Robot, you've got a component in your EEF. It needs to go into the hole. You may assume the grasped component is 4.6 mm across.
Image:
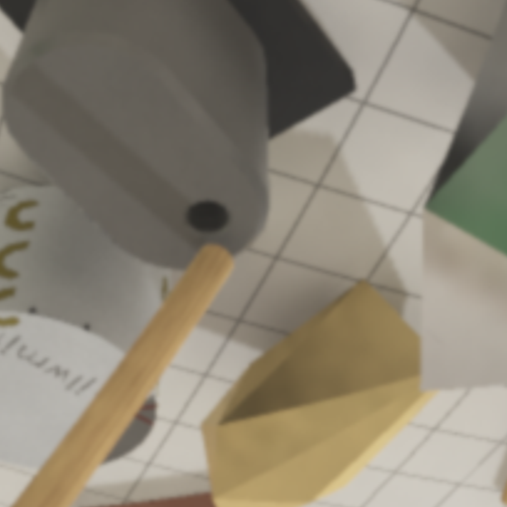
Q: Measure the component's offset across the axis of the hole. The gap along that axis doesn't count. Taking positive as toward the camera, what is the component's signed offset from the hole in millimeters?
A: -5.2 mm

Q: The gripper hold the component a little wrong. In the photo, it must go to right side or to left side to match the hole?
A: Left side

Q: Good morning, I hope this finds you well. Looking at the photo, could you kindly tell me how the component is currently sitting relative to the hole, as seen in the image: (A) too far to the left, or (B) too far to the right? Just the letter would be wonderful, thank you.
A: B

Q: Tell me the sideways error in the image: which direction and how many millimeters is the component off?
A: Right, 1.4 mm

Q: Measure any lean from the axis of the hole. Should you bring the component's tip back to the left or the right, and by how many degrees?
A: The left, 22°
